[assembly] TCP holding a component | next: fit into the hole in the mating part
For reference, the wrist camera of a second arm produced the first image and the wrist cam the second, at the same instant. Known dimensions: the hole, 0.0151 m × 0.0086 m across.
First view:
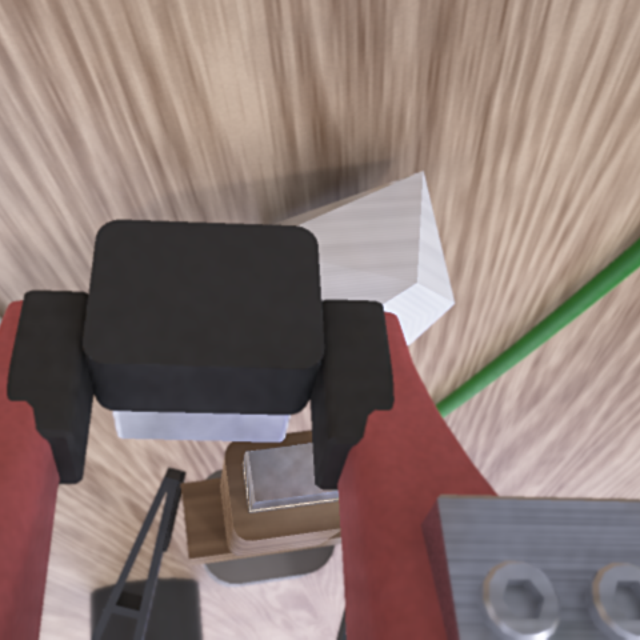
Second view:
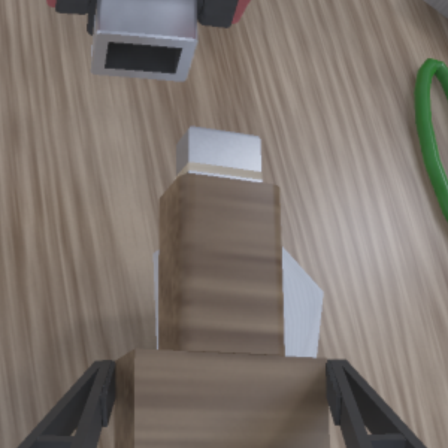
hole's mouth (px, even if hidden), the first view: x=202, y=388
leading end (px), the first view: x=296, y=470
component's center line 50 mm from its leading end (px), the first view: x=270, y=513
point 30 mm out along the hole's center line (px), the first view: x=200, y=467
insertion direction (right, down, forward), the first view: [0.06, -0.54, -0.84]
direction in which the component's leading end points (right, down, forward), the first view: [0.05, -0.40, -0.91]
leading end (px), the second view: x=218, y=138
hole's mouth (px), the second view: x=142, y=58
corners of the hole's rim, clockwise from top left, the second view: x=108, y=41, x=182, y=48, x=175, y=74, x=104, y=68
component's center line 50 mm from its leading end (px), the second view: x=221, y=402
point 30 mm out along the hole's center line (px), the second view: x=140, y=181
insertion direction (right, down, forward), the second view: [-0.04, -0.93, 0.36]
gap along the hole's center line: 21.1 mm
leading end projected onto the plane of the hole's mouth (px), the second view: x=214, y=54
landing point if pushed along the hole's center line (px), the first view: x=315, y=414
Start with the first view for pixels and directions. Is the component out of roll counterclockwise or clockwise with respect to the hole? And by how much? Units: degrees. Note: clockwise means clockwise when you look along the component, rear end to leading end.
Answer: clockwise, 9°
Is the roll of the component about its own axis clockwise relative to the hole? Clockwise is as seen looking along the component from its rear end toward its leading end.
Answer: yes
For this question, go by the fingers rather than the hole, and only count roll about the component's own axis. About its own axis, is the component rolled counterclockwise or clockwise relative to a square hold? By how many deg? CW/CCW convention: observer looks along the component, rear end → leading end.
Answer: clockwise, 21°
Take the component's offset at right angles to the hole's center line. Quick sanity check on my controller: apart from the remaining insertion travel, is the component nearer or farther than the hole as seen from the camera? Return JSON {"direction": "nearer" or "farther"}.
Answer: {"direction": "nearer"}
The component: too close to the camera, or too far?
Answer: Too close
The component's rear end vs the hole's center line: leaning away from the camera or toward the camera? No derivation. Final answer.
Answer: away
